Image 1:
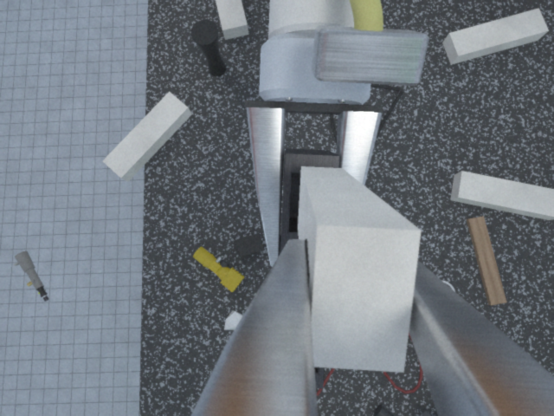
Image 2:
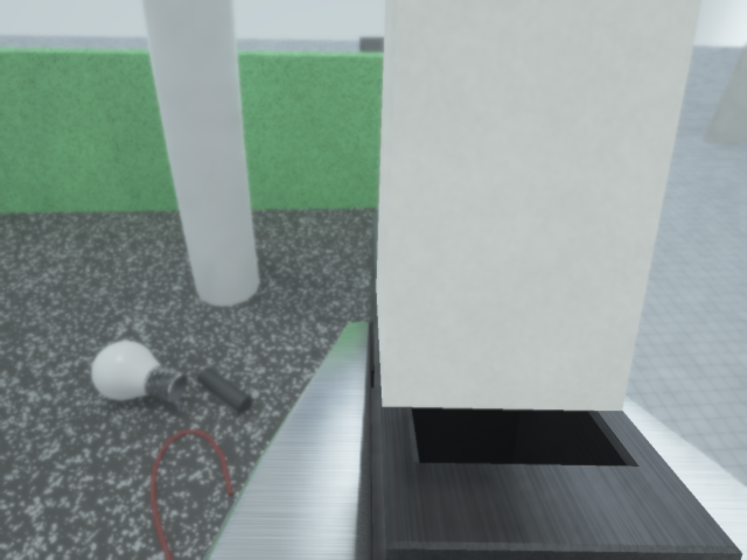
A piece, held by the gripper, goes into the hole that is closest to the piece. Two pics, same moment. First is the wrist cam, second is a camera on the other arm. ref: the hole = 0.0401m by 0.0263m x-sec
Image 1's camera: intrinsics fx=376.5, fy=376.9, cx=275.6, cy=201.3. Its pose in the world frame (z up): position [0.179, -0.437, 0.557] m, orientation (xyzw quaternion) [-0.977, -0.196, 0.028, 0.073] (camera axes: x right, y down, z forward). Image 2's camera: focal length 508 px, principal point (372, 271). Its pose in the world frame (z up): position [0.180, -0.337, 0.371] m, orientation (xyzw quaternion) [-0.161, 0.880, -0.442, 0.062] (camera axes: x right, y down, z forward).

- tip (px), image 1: (319, 198)
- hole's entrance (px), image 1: (309, 204)
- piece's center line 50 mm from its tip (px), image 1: (327, 216)
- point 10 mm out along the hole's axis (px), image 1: (310, 207)
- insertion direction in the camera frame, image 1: [0.04, -0.18, 0.98]
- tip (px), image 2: (467, 333)
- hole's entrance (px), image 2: (488, 378)
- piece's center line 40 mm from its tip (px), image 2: (494, 29)
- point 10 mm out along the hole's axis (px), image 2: (494, 321)
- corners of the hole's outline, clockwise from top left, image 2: (400, 326), (531, 328), (629, 461), (419, 458)
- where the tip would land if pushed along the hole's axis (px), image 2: (461, 398)
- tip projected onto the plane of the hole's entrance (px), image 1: (318, 195)
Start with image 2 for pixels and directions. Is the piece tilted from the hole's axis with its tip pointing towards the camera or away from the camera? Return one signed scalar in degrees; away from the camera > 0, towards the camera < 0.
-1
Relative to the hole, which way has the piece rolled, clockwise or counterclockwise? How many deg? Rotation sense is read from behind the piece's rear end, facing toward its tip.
0°
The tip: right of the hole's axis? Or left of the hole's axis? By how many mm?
left, 3.7 mm
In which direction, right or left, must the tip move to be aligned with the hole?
right
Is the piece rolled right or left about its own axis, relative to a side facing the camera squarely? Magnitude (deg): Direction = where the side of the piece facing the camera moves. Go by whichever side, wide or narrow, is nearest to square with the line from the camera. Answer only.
right, 13°
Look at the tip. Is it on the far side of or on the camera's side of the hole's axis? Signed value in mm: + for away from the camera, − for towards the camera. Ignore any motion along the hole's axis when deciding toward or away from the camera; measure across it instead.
-7.2
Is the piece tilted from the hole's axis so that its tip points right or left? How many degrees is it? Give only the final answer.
0°
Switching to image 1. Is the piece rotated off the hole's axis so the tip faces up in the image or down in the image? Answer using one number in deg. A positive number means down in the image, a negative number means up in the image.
-1
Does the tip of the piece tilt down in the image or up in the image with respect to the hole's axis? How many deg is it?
up, 1°
